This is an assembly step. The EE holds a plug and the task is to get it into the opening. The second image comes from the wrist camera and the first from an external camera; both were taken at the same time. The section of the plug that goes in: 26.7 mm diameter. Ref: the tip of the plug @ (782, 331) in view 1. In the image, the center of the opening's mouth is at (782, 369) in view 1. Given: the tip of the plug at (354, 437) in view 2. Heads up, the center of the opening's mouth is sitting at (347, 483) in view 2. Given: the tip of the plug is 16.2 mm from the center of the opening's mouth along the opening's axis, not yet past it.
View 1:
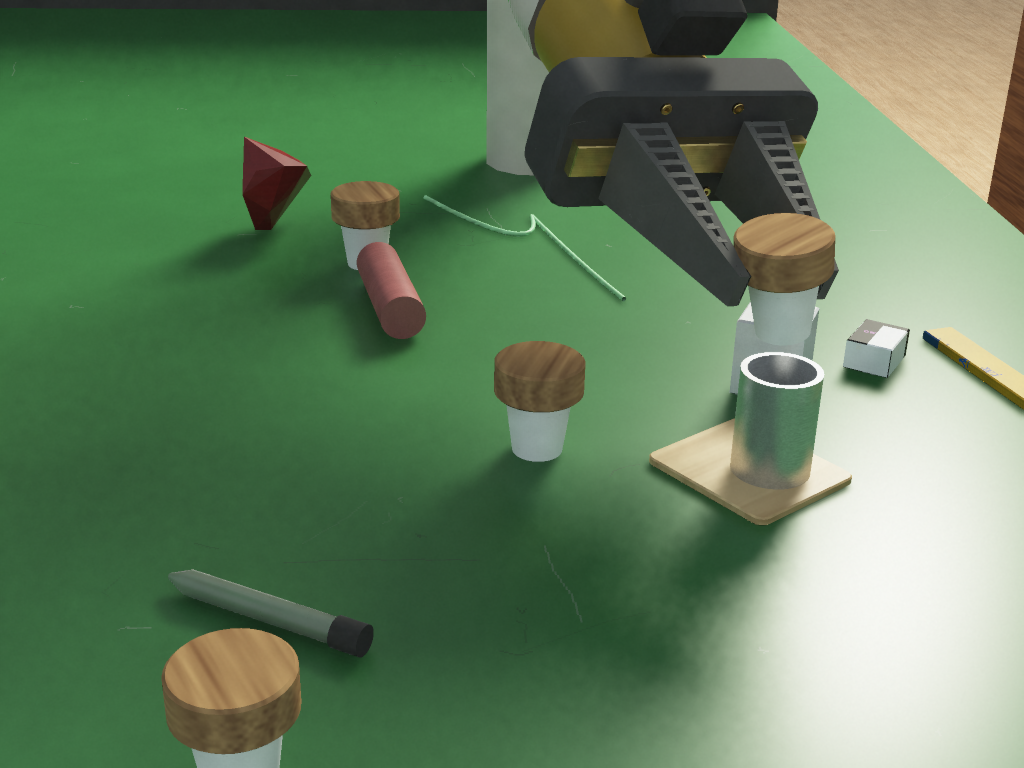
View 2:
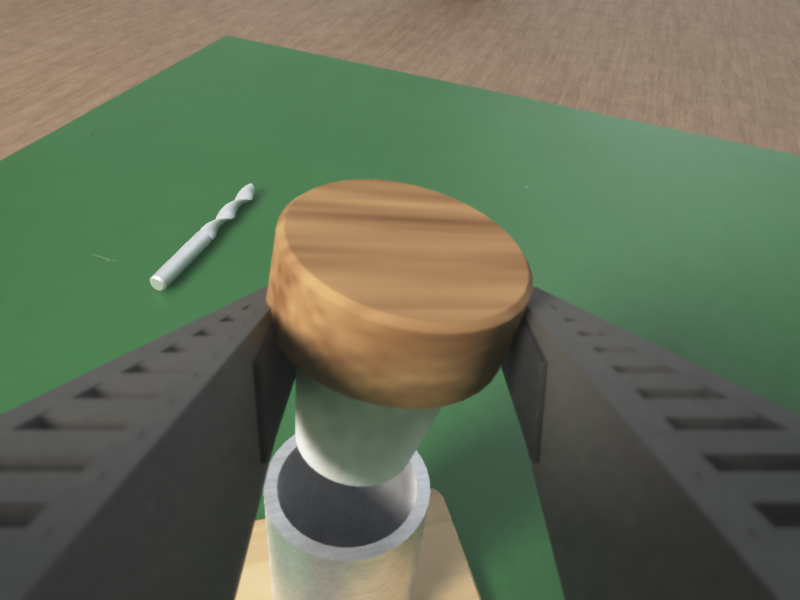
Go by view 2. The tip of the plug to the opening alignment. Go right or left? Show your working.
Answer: Tip at (354, 437), opening at (347, 483)
Gap along the axis ≈ 16.2 mm
Pushed straight in, it lands at (351, 489)
Its miss has a component of 4.3 px right
Scale that way ≈ 5.12 px/mm
Offset = 4.3 / 5.12 = 0.8 mm
=> Left

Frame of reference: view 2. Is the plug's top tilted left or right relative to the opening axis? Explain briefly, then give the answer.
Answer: Tip at (354, 437)
30 mm back along its center line: (390, 308)
If it were straight, that would be at (362, 310)
The difference has a component of 28.7 px right
At about 6.59 px/mm, that's 28.7 / 6.59 = 4.4 mm
Its top leans asin(4.4 / 30) = 8° that way, so its tip points left
=> Right

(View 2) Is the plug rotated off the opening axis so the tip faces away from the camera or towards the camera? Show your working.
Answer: Tip at (354, 437)
30 mm back along its center line: (390, 308)
If it were straight, that would be at (362, 310)
The difference has a component of 5.8 px away from the camera
At about 4.29 px/mm, that's 5.8 / 4.29 = 1.4 mm
Its top leans asin(1.4 / 30) = 3° that way, so its tip points towards the camera
=> Towards

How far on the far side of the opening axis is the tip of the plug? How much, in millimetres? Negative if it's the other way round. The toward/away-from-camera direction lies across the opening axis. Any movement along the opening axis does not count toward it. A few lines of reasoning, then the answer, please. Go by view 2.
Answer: View 2: tip at (354, 437), opening at (347, 483)
View 1: tip at (782, 331), opening at (782, 369)
Let g be the gap along the axis, d the offset away from view 2's camera, and s the offset to the right in view 2
s ≈ 0.8 mm
In view 2 it looks 8.0 mm out along the axis: 0.57 g + 0.82 d = 8.0
In view 1 it looks 14.9 mm out along the axis: 0.9 g - 0.34 d - 0.26 s = 14.9
Solving: g = 16.2 mm, d = -1.5 mm
=> -1.5
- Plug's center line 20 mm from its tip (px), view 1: (783, 286)
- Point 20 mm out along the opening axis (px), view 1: (787, 323)
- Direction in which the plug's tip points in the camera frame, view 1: [0.09, 0.84, 0.54]
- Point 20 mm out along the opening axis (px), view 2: (351, 416)
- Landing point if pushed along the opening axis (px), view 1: (778, 368)

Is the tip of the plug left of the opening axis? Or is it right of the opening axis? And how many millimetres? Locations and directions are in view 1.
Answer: 1.6 mm left

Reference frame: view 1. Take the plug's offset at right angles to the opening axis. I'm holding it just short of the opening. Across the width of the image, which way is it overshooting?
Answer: To the left.
